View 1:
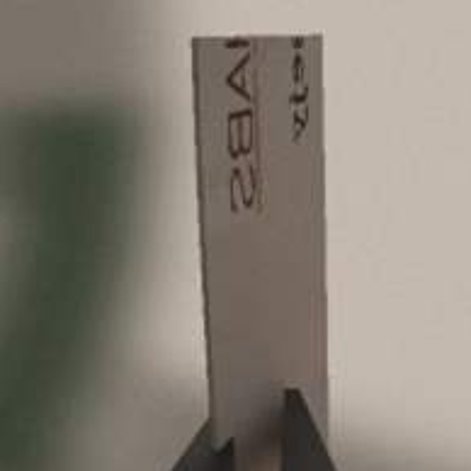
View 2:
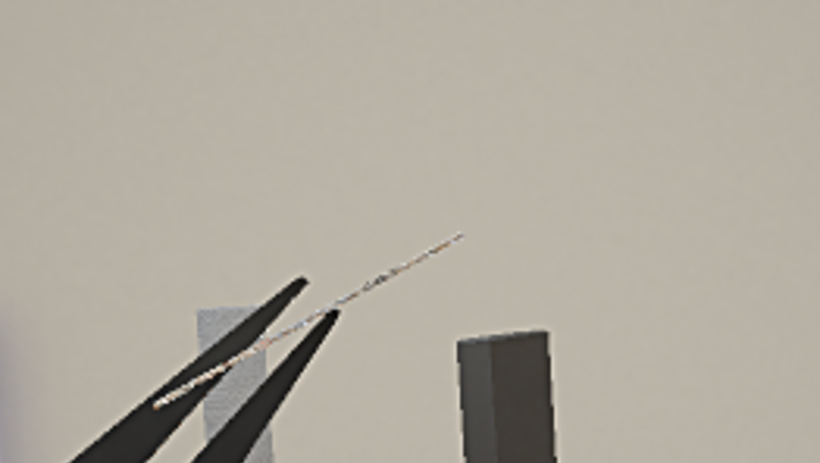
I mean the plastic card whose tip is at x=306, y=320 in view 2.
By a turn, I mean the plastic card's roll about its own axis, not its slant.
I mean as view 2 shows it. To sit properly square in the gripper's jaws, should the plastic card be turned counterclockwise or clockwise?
counterclockwise

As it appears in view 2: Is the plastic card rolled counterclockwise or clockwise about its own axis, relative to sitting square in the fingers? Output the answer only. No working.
clockwise

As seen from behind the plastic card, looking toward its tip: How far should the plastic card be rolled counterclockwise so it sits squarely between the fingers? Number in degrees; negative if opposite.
-18
